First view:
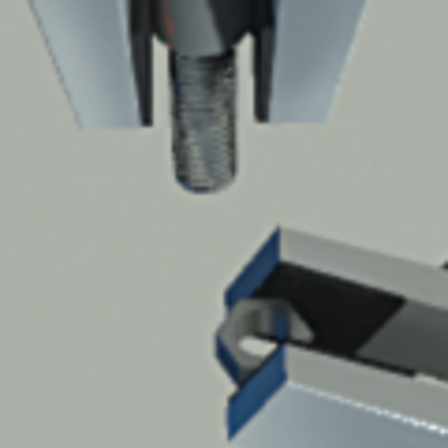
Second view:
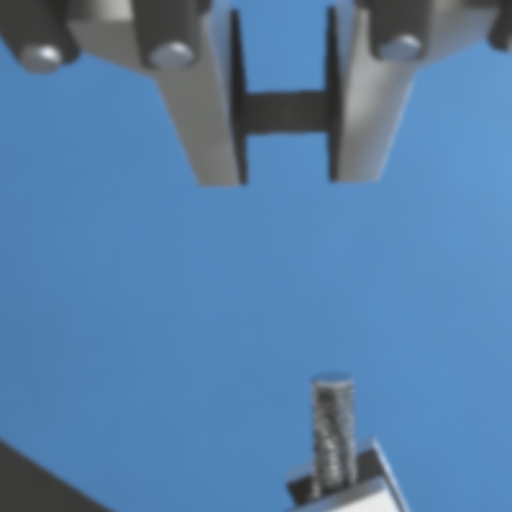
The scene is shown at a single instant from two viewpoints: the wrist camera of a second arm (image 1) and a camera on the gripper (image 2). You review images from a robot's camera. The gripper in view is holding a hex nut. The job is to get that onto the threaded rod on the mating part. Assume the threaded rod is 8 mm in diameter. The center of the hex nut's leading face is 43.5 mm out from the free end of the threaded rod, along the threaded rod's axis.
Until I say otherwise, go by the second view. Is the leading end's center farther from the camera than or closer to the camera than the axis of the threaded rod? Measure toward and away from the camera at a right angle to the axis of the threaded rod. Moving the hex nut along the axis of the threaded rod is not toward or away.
closer
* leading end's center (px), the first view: x=263, y=331
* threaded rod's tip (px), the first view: x=205, y=172
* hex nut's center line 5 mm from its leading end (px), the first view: x=262, y=350
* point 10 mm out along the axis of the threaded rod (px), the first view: x=207, y=224
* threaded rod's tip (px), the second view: x=332, y=377
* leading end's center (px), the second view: x=286, y=133
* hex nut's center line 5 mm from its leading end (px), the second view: x=285, y=102
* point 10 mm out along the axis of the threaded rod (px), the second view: x=330, y=323
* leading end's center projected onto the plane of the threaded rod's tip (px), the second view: x=295, y=392
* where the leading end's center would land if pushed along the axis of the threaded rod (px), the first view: x=267, y=132
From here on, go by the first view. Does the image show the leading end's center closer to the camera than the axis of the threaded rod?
no
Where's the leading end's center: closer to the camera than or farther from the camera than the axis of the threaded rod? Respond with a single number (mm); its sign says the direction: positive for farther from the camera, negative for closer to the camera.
7
